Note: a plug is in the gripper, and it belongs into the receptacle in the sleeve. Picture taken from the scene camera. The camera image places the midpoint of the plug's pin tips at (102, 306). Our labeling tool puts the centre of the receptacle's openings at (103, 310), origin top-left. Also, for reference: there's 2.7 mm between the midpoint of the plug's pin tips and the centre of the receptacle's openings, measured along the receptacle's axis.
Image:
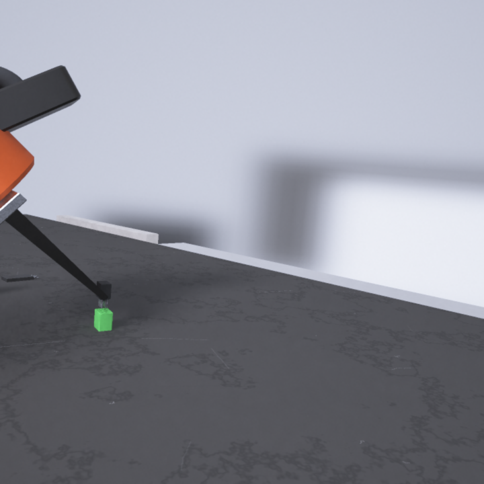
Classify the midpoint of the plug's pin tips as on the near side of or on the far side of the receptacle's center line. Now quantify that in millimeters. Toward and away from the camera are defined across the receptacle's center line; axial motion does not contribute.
Unclear from this view: somewhere between 1 mm to the near side and 11 mm to the far side. A closer look or another angle would help.
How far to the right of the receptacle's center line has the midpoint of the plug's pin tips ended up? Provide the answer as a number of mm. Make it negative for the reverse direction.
-1
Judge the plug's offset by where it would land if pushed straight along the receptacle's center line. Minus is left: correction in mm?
1 mm
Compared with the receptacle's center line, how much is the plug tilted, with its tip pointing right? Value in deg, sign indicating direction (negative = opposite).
-0.4
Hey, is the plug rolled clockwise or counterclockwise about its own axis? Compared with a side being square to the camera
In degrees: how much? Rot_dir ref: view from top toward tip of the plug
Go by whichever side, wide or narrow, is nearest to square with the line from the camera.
Unclear from this view: probably between 2.0 degrees counterclockwise and 43.0 degrees counterclockwise. I'd look again from closer, or from another side.
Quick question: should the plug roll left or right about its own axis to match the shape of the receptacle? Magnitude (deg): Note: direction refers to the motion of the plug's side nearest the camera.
Unclear from this view: probably between 33.0 degrees left and 8.0 degrees right. A closer look or another angle would help.
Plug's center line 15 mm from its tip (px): (103, 287)
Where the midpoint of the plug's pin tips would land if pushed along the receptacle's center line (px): (102, 310)
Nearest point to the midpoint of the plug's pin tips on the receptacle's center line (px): (104, 307)
